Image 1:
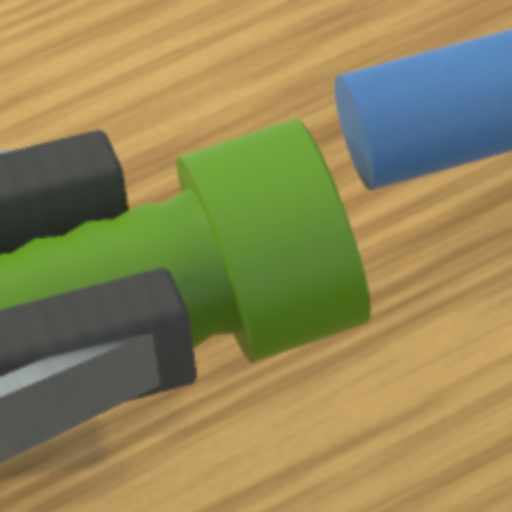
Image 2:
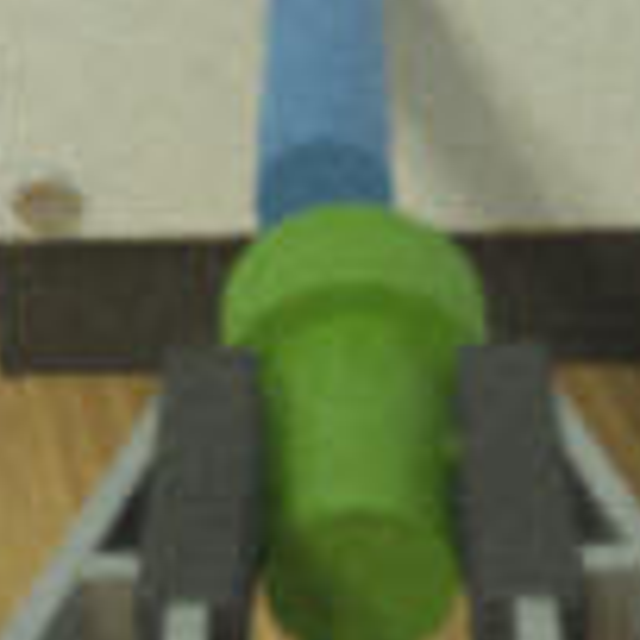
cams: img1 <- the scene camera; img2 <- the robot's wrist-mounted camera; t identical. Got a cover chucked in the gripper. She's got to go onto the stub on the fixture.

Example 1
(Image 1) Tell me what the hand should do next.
Swing the cover's rear end 3° toward the top of the picture and 2° nearer to the camera, pivoting on its leading end. Move the cover 6.8 mm toward the top of the picture and 3.5 mm nearer to the camera. Then guide it straight on.
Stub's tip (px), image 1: (354, 133)
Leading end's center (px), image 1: (333, 220)
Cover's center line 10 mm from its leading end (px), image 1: (224, 257)
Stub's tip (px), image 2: (324, 203)
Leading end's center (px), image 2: (352, 313)
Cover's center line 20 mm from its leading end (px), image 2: (357, 476)
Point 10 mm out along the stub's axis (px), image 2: (324, 266)
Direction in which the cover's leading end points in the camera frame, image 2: [-0.02, -0.48, 0.88]
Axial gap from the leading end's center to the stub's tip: 3.3 mm
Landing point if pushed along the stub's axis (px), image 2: (352, 292)
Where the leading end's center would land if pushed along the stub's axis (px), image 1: (369, 210)
